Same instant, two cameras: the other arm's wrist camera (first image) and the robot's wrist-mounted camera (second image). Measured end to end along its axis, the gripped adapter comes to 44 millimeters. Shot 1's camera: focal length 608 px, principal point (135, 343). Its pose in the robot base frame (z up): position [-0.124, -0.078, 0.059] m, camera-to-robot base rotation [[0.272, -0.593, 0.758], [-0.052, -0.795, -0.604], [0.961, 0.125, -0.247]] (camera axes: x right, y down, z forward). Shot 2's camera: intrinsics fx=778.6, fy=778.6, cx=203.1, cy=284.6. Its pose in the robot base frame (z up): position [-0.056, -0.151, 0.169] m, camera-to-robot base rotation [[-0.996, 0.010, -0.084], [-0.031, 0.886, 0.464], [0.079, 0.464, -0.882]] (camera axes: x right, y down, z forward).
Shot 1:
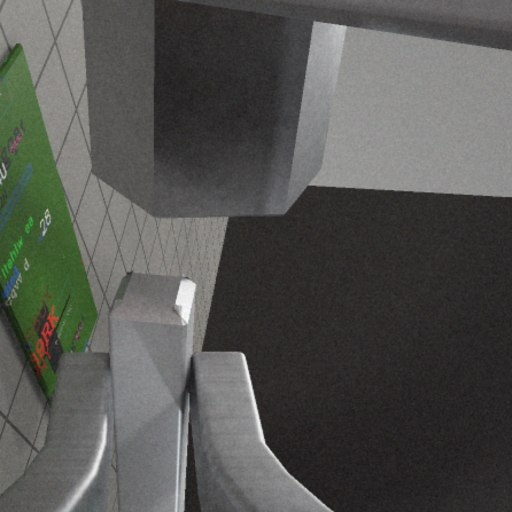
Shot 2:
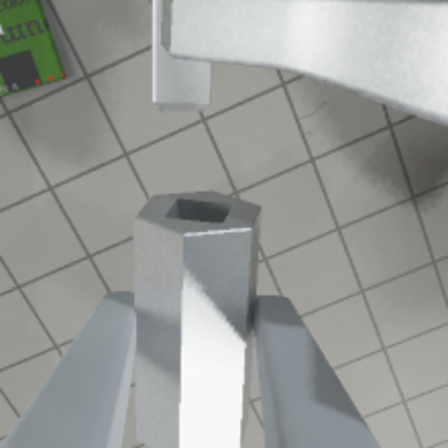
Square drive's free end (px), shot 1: (153, 288)
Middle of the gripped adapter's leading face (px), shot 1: (206, 174)
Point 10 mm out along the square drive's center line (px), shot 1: (153, 211)
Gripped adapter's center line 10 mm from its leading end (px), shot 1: (213, 65)
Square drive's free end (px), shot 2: (182, 106)
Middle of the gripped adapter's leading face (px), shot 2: (199, 210)
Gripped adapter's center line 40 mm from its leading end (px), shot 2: (194, 410)
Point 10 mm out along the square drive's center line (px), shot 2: (181, 165)
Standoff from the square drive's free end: 16.0 mm
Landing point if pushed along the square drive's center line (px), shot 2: (201, 115)
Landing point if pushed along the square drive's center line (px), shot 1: (198, 307)
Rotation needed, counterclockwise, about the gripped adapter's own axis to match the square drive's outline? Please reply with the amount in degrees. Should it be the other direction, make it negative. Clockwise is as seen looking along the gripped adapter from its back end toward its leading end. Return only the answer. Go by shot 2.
-11.8
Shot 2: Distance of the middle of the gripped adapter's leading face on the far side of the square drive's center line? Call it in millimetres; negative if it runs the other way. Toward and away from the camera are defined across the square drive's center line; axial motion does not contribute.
-5.9
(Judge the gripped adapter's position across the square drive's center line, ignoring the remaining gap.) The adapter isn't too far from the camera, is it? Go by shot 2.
No, it isn't.
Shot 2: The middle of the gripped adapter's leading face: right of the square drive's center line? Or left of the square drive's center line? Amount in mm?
Right, 3.2 mm
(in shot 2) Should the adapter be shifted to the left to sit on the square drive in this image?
Yes
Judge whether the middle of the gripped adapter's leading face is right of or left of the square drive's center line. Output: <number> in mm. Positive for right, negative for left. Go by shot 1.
5.4
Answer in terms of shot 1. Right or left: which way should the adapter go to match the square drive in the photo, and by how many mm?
Left, 5.4 mm
